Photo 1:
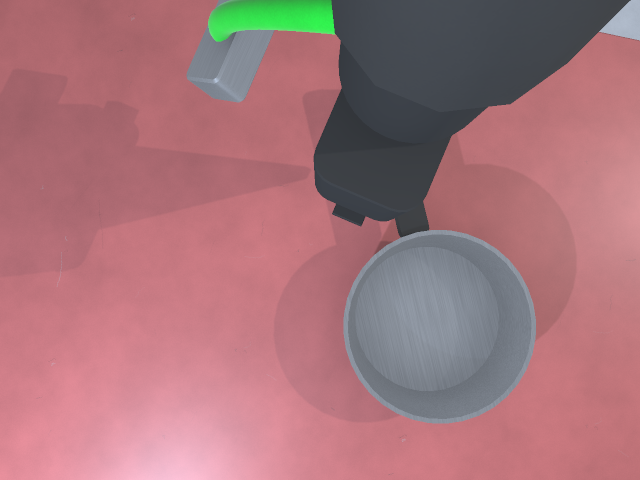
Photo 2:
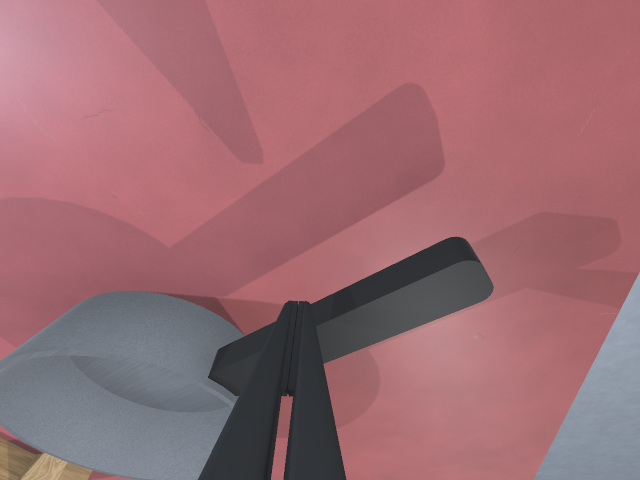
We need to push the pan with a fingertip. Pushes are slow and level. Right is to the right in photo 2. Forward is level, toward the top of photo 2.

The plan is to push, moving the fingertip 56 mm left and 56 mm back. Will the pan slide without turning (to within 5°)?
Yes.
